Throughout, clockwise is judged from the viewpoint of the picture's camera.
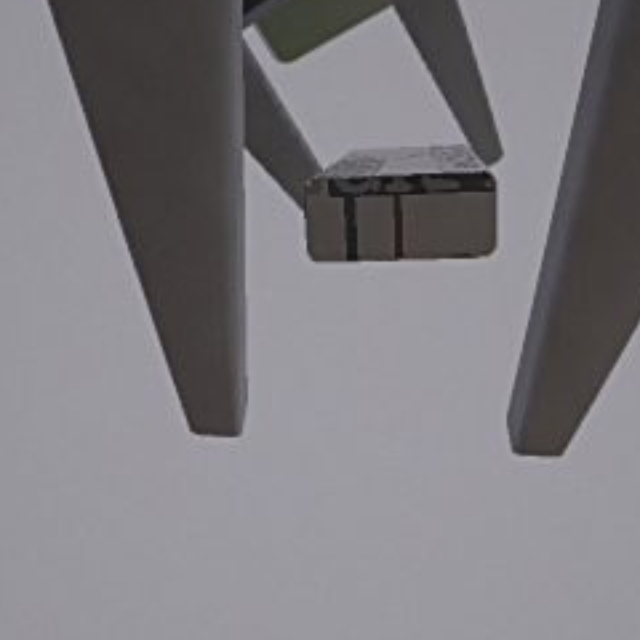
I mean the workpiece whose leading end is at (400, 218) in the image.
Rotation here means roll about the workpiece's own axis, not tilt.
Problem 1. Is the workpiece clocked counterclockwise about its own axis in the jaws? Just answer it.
No
